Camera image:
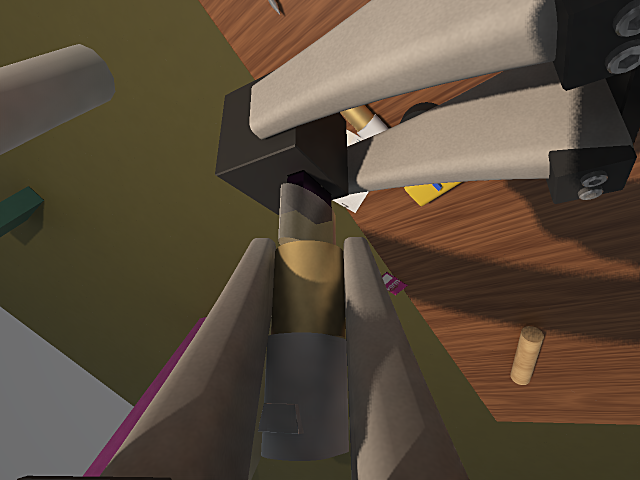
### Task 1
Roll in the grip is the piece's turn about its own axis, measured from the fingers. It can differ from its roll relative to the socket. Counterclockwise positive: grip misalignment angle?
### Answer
+28°
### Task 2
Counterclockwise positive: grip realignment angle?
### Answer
-28°
